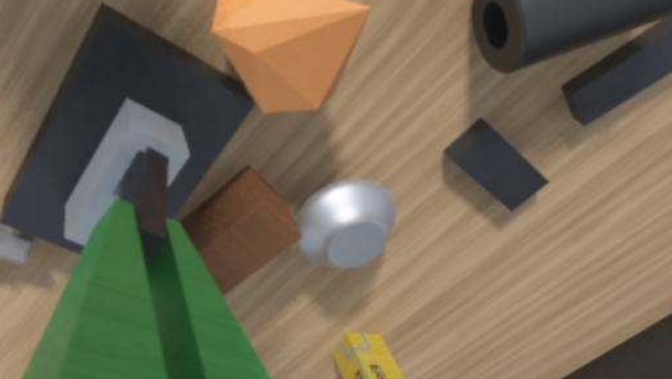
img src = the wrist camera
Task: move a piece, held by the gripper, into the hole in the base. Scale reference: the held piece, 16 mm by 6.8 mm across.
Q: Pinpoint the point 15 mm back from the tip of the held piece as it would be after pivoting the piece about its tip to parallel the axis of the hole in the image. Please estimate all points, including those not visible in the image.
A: (149, 201)

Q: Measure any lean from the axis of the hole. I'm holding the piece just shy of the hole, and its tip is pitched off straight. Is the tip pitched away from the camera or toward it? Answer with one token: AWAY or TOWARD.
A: AWAY

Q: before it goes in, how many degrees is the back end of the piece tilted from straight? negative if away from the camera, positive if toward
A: +3°

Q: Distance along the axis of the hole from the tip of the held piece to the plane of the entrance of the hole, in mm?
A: 2.5 mm

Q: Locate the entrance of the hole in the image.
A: (136, 178)

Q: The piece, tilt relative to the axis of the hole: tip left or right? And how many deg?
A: 8° right

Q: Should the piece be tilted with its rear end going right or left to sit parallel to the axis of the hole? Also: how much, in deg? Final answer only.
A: 8° right

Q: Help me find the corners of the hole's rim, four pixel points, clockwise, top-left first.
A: (139, 151), (160, 161), (132, 204), (112, 195)

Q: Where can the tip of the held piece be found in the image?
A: (144, 173)

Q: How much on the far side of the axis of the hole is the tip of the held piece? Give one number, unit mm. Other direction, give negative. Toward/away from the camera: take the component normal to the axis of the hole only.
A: -2.8

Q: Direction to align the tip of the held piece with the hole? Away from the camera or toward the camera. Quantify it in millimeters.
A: 2.8 mm away

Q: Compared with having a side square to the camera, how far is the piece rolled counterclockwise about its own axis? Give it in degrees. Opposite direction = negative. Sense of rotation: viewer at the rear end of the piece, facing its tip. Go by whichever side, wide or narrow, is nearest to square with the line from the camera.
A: -25

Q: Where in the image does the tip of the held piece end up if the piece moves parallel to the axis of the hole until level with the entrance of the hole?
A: (143, 169)

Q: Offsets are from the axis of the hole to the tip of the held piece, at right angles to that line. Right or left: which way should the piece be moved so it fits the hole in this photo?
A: left

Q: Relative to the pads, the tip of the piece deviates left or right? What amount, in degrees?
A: 13° right
